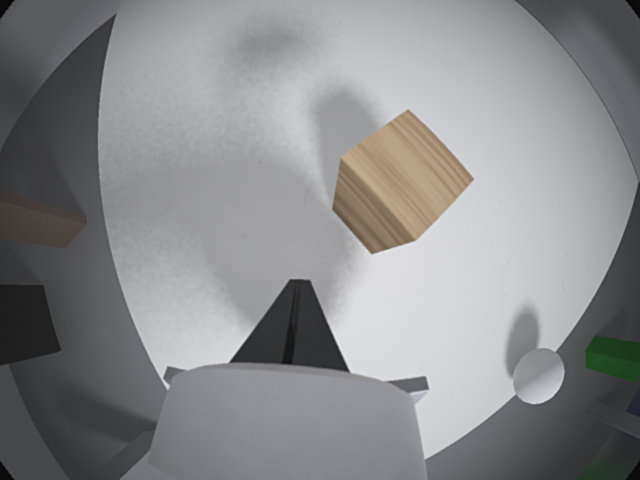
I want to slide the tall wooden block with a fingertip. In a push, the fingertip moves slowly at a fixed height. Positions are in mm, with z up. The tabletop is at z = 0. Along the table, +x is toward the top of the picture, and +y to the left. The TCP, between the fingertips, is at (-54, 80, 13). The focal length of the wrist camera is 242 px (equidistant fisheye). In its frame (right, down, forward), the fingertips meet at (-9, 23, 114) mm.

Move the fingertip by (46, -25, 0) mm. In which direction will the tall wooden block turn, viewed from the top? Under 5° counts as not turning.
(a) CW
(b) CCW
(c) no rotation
a

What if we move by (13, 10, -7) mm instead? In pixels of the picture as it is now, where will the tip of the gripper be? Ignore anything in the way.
(283, 260)

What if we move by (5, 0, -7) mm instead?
(301, 277)

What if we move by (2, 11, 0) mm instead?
(277, 282)

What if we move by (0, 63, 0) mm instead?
(185, 282)

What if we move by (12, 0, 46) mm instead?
(287, 258)
